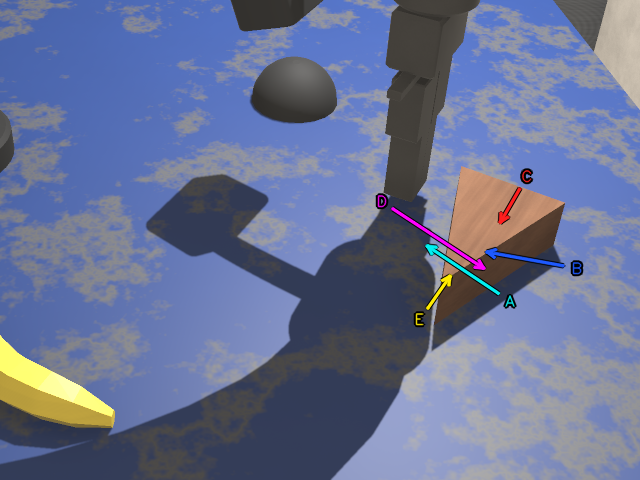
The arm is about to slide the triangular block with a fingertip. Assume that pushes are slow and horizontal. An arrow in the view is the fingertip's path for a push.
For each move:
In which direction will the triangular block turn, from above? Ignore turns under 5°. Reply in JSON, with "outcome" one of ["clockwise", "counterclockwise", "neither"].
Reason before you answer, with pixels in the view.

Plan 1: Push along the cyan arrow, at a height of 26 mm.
Center of mass: [486, 235]
Path: [498, 293] to [427, 246]
Looking along the push, its line passes 46 mm left of the center of mass.
Pushing on the left turns it clockwise.
Answer: {"outcome": "clockwise"}
